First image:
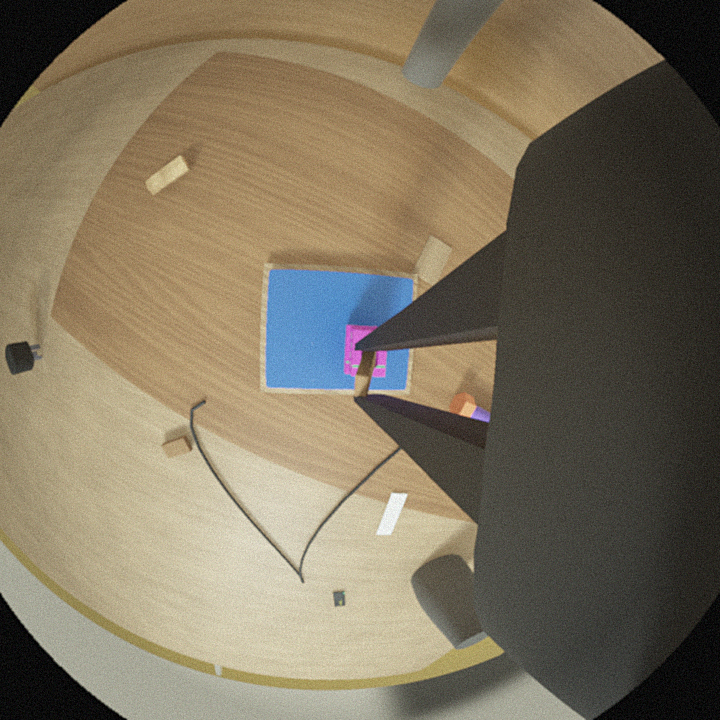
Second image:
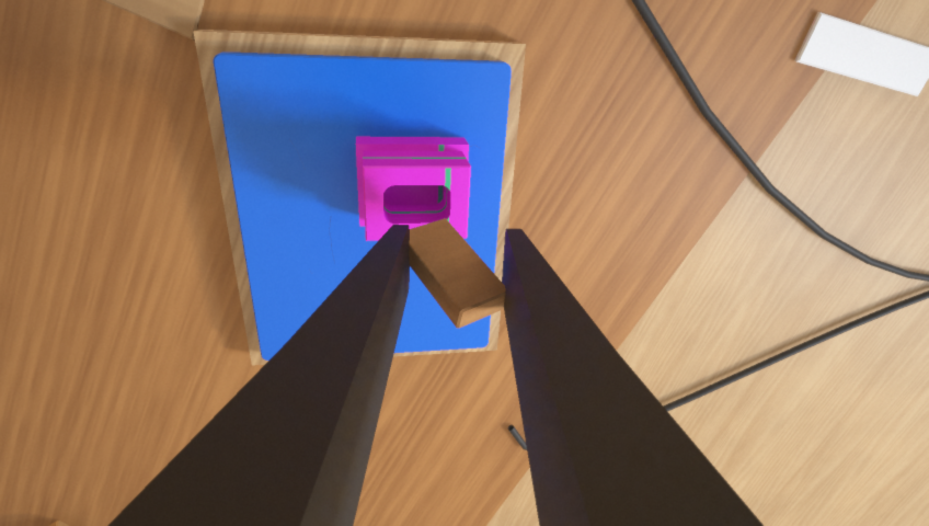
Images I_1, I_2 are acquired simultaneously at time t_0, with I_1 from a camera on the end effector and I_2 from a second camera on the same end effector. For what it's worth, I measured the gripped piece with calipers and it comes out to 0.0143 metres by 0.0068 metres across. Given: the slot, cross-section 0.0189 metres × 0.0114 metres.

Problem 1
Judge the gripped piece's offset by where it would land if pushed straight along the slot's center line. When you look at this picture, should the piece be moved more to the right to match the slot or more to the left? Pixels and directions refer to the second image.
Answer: right

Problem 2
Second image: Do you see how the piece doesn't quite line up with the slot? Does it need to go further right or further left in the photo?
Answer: It needs to go further right.

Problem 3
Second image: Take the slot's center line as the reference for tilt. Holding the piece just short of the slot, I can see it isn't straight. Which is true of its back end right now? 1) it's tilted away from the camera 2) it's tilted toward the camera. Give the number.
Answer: 1

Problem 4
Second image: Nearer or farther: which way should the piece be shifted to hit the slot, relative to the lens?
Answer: Nearer

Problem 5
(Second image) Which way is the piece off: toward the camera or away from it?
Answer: Away from the camera, 2.6 mm.

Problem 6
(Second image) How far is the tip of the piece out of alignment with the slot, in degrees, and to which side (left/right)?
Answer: 21 degrees, left
